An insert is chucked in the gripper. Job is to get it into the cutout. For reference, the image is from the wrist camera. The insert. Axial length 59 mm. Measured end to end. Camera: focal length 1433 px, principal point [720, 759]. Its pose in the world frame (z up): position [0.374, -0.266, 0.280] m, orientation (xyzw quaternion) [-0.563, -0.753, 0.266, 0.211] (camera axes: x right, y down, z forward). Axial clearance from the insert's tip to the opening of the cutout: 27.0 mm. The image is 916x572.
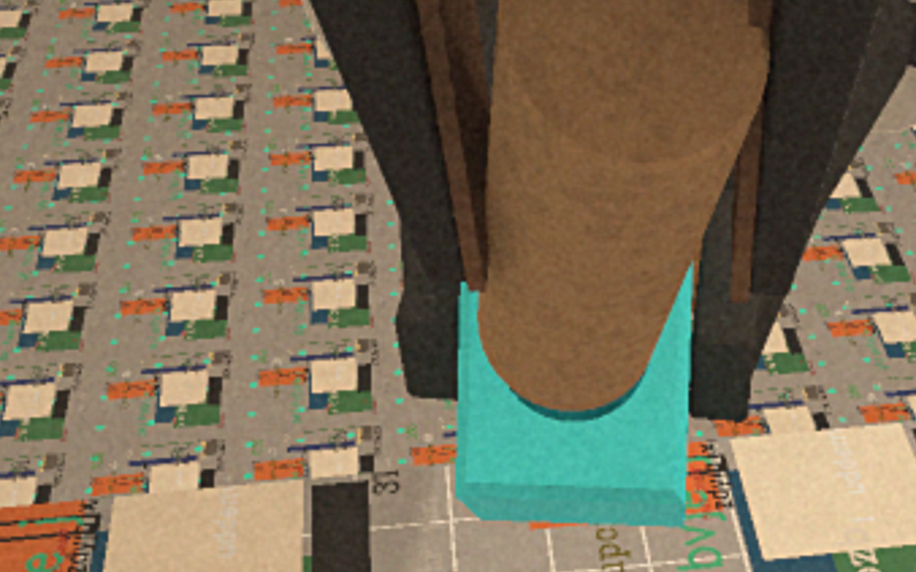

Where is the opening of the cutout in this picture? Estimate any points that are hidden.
[572, 343]
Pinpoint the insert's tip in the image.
[567, 325]
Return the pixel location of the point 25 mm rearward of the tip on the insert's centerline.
[589, 233]
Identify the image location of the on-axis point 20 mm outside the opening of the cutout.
[560, 300]
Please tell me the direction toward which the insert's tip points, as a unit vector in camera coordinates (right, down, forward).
[-0.19, 0.06, 0.98]
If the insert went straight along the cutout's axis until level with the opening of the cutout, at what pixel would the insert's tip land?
[583, 379]
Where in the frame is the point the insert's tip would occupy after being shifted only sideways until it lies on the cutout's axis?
[554, 283]
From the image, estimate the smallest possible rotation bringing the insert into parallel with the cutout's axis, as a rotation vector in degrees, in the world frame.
[5, 7, -6]
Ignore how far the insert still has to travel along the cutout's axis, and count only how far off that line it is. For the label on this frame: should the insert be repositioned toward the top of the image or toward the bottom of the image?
Top
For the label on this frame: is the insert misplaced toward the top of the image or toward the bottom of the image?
Bottom
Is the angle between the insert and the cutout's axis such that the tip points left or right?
Left
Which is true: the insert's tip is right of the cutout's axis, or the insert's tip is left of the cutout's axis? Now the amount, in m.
0.001 m right
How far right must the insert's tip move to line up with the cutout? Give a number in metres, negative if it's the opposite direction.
-0.001
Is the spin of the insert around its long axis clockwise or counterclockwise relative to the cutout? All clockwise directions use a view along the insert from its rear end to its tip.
Counterclockwise
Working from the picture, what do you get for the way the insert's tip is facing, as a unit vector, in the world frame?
[-0.51, -0.33, -0.80]
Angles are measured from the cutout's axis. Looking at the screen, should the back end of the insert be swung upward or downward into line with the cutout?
downward
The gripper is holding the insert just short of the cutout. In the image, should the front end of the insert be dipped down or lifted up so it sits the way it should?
up
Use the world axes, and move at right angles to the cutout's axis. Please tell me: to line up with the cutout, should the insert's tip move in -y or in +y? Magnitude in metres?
0.002 m -y
